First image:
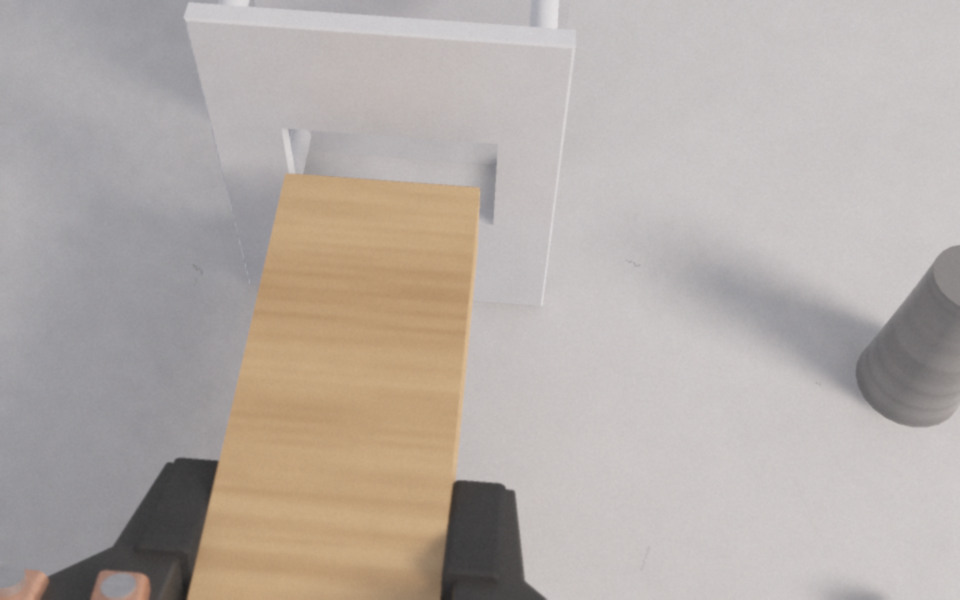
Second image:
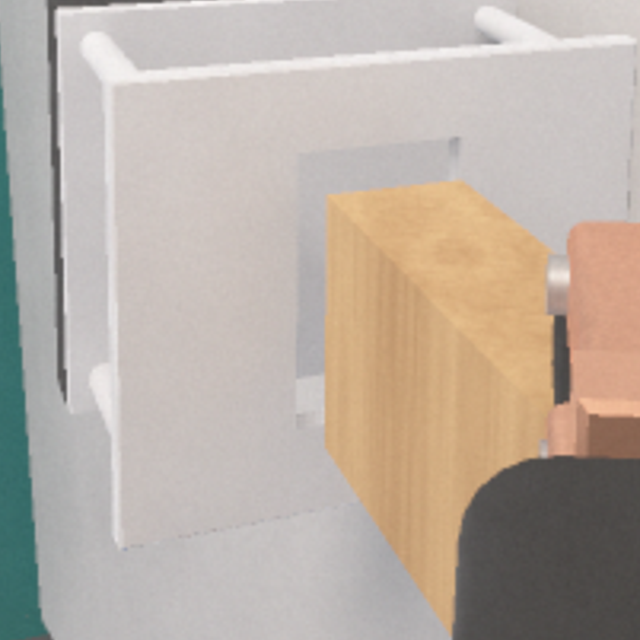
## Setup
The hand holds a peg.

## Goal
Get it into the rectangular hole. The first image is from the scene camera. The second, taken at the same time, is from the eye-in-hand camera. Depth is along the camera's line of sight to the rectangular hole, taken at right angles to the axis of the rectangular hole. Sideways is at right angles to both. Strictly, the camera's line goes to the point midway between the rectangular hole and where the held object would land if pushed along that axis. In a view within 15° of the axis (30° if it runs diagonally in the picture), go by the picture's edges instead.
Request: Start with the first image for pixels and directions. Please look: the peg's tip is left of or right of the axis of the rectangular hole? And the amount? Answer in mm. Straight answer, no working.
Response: 0.3 mm left
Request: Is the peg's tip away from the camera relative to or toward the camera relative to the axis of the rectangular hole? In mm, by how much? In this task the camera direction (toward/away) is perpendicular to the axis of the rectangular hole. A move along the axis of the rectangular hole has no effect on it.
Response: 1.7 mm toward
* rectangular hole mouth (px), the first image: x=391, y=178
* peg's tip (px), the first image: x=385, y=209
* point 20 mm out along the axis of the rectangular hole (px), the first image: x=379, y=260
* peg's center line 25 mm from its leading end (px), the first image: x=368, y=318
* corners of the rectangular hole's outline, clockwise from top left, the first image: x=281, y=128, x=497, y=144, x=493, y=224, x=295, y=209
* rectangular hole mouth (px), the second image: x=378, y=282
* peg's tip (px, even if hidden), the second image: x=389, y=309
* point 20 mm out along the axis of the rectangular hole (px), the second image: x=432, y=340
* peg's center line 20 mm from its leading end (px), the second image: x=447, y=373
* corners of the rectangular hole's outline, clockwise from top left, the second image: x=297, y=153, x=460, y=136, x=453, y=401, x=296, y=428
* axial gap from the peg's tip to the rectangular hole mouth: 9.2 mm
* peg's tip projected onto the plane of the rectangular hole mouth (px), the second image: x=366, y=284
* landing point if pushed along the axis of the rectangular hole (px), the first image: x=391, y=172
